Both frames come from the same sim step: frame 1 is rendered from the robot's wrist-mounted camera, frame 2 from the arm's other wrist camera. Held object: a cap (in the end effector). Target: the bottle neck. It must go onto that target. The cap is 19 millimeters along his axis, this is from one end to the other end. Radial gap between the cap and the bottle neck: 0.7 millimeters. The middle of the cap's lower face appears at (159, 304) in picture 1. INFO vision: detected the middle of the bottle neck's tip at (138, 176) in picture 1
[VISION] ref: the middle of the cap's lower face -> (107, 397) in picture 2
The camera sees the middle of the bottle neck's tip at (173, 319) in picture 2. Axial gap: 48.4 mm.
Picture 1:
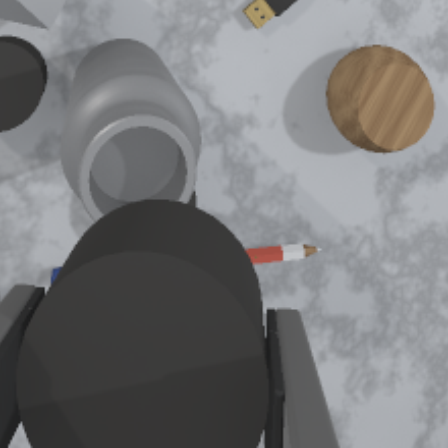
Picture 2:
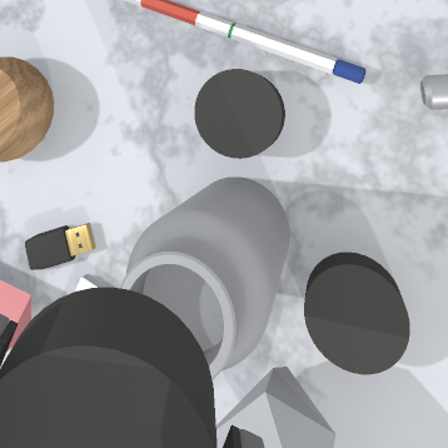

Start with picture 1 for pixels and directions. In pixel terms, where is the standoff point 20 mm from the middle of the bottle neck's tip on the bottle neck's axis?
(145, 209)
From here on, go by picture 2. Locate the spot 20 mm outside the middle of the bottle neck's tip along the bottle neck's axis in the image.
(149, 352)
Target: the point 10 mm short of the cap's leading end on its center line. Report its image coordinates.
(97, 438)
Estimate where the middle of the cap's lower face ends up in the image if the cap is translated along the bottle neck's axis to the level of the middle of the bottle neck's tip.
(178, 303)
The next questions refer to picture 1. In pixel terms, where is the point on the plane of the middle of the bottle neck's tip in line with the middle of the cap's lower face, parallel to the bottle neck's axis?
(138, 192)
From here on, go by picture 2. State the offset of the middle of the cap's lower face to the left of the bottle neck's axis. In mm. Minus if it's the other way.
-1.6
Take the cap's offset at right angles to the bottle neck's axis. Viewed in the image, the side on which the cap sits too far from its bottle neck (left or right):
Right
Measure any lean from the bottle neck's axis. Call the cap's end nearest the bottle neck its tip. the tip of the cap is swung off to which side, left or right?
left
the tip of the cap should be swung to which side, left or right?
right
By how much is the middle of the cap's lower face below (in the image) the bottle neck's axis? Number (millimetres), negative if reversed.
-4.2
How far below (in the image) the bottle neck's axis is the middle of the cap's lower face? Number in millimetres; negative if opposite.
-4.2
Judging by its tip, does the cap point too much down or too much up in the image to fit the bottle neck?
up
